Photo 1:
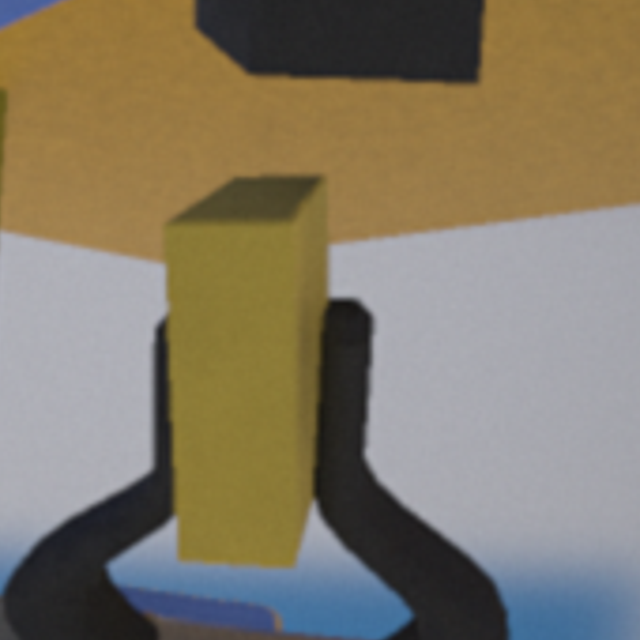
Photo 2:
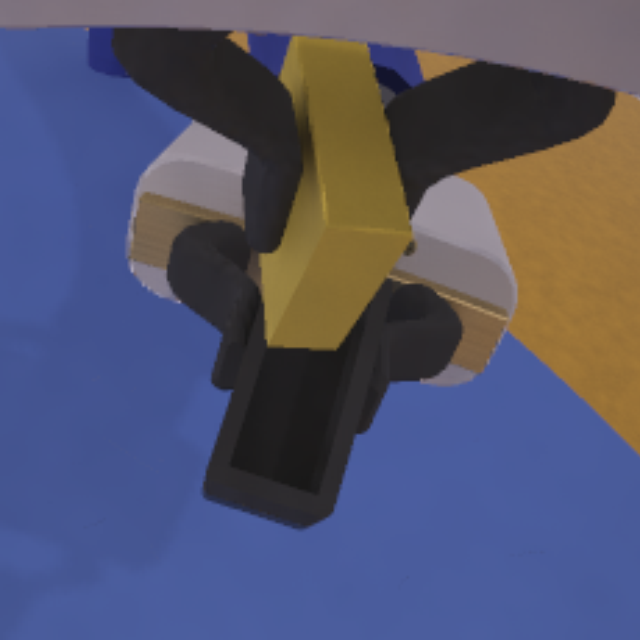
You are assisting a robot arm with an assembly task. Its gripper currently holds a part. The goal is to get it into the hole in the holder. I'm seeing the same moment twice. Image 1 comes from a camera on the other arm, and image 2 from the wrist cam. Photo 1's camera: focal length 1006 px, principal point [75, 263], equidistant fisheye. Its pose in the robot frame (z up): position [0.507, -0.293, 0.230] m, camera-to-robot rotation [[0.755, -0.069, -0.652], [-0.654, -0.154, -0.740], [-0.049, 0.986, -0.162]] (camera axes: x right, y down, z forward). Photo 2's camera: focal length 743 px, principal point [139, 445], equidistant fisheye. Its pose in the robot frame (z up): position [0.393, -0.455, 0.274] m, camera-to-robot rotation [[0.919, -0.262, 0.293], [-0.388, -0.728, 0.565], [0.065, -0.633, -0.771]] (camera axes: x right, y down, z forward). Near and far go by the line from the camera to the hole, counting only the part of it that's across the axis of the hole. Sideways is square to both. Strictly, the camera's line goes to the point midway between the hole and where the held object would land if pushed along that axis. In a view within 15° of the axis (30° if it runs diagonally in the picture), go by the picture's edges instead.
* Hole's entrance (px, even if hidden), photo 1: [313, 49]
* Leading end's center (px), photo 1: [257, 194]
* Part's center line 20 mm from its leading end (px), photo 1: [263, 386]
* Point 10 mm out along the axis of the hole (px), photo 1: [309, 136]
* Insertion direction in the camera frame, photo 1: [0.00, -0.95, -0.33]
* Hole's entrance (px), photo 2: [305, 373]
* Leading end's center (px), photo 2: [291, 254]
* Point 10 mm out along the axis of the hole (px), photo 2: [316, 355]
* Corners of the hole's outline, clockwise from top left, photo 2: [292, 262], [374, 290], [317, 495], [228, 466]
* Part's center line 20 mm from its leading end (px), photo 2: [325, 178]
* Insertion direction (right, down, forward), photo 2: [0.05, 0.20, 0.98]
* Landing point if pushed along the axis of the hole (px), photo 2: [281, 286]
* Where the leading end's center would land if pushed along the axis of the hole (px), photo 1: [263, 64]

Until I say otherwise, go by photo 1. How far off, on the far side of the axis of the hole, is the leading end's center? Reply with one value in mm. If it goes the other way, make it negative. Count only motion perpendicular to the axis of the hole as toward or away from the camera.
-15.9

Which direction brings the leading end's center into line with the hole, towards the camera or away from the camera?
Away

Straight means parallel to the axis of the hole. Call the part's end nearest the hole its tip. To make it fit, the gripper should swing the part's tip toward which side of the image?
Right

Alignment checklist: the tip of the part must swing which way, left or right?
right

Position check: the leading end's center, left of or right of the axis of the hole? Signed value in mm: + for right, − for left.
-5.2

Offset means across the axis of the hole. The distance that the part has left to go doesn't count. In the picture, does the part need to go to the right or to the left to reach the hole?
It needs to go to the right.

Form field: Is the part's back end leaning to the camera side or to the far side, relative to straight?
The back end leans 7.5° to the camera side.

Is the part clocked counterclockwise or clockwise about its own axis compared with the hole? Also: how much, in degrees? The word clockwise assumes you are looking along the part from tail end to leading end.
18.7 degrees counterclockwise
